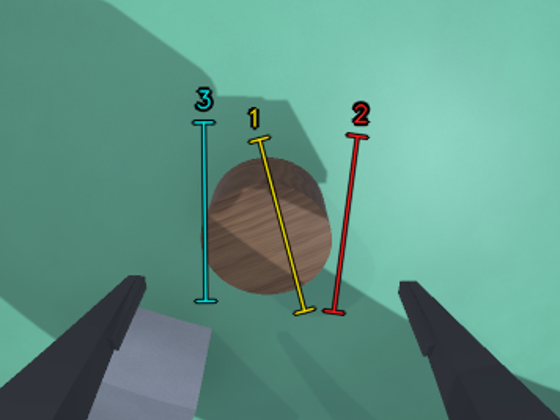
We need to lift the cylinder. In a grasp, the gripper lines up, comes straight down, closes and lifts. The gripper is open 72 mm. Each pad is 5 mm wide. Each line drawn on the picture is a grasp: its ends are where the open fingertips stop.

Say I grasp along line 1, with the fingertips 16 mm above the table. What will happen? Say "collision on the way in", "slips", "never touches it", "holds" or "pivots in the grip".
holds
